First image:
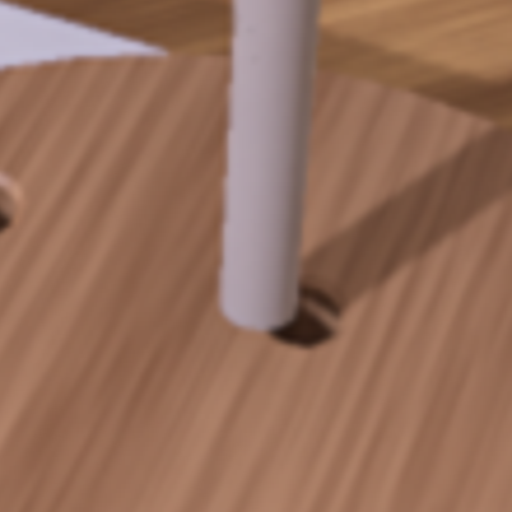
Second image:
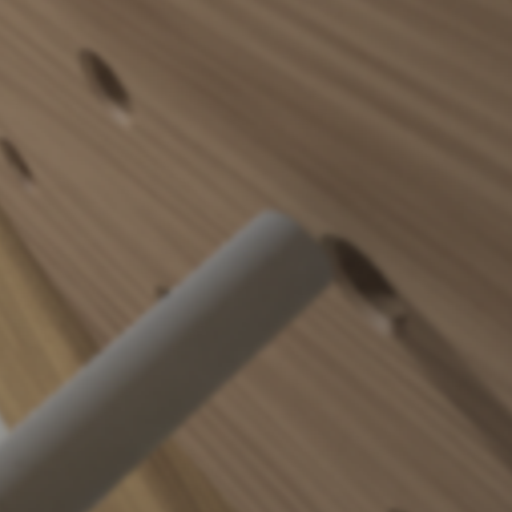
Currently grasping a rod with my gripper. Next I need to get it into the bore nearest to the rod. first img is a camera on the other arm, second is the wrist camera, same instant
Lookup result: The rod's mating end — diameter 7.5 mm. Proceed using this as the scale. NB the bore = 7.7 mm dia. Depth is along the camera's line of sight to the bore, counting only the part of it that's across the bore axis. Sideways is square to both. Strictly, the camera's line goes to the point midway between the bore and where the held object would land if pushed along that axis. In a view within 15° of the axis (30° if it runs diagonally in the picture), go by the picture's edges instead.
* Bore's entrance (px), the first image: (303, 310)
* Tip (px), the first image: (258, 304)
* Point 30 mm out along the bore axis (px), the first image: (326, 103)
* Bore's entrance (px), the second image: (362, 285)
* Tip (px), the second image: (293, 250)
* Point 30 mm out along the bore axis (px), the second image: (66, 495)
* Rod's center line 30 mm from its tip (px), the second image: (33, 486)
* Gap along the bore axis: 3.3 mm
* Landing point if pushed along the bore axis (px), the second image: (323, 229)
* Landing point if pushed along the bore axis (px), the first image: (256, 324)
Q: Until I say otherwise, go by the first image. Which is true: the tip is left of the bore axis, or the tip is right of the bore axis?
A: Left
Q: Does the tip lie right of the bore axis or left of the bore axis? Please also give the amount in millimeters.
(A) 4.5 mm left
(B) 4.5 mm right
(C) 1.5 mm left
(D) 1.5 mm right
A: A
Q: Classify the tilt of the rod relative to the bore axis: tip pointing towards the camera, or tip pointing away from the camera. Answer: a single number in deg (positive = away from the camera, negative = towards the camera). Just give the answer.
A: -11.3
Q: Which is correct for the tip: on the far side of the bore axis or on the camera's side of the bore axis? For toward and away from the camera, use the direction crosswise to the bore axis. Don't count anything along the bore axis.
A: Camera's side
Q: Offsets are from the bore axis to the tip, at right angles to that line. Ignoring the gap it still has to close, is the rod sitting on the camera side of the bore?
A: Yes
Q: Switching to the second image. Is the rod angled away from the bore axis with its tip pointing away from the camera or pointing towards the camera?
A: Away
